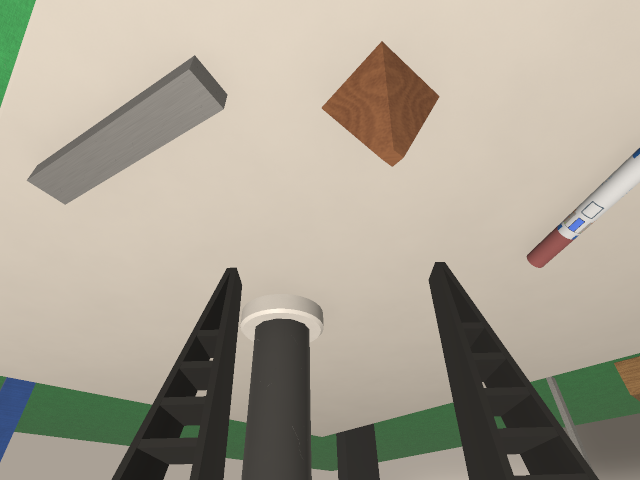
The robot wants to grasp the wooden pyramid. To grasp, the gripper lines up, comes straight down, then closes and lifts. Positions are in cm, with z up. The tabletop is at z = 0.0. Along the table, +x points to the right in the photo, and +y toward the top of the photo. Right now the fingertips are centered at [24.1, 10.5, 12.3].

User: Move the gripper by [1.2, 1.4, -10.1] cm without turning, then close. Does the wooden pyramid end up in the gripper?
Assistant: No.

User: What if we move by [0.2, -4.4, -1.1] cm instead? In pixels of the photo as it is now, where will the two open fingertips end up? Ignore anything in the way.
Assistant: [261, 308] and [409, 304]

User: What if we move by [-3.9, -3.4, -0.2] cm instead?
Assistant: [165, 317] and [326, 313]
